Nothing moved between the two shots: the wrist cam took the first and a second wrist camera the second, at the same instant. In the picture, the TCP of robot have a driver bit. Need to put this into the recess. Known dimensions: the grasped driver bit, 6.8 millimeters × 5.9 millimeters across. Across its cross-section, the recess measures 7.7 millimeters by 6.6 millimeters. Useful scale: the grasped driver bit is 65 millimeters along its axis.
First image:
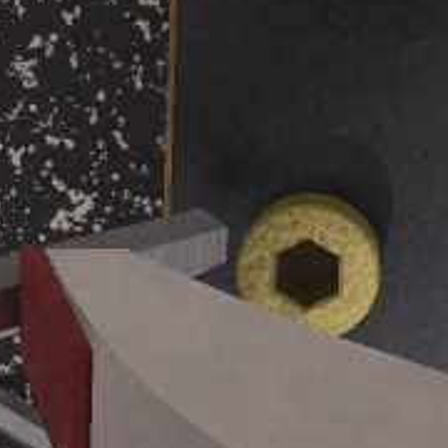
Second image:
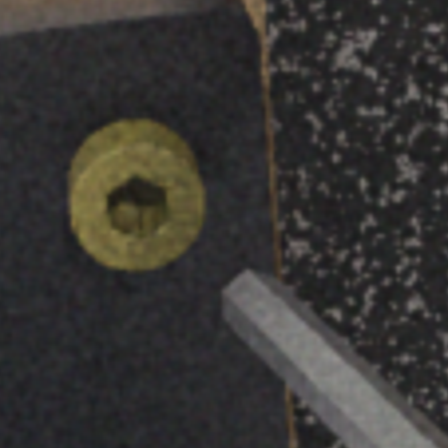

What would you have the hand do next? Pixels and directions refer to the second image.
Tilt the driver bit's rear end 16° to the left and 4° nearer to the camera, pivoting on its tip. Move the driver bit 0.93 cm to the left and 0.66 cm nearer to the camera. Then slide it straight in.
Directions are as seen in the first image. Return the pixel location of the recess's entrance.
(307, 273)
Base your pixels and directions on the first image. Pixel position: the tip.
(200, 241)
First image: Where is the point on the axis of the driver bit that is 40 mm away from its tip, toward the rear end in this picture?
(21, 291)
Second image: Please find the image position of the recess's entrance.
(138, 210)
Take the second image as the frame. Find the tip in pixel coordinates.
(248, 296)
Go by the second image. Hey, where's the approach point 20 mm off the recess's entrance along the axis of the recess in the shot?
(150, 282)
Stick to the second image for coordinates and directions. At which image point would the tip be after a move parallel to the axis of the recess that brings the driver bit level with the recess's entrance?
(232, 243)
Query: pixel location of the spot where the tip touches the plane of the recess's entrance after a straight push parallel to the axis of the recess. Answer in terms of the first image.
(213, 219)
